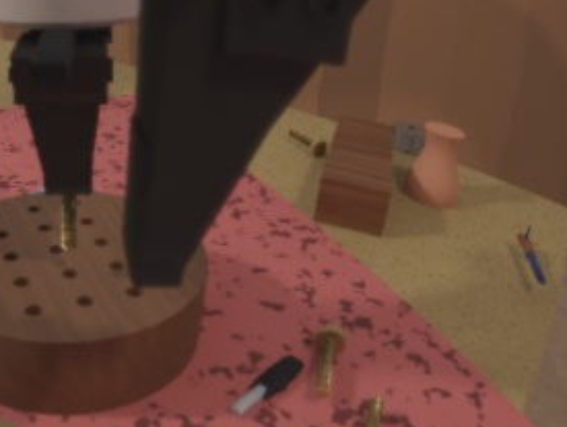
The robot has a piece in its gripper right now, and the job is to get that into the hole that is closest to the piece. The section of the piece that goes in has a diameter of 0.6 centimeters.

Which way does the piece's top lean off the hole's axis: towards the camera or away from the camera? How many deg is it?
0.4 degrees towards
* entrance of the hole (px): (70, 273)
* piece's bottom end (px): (69, 246)
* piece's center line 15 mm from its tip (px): (69, 212)
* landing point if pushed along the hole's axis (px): (70, 273)
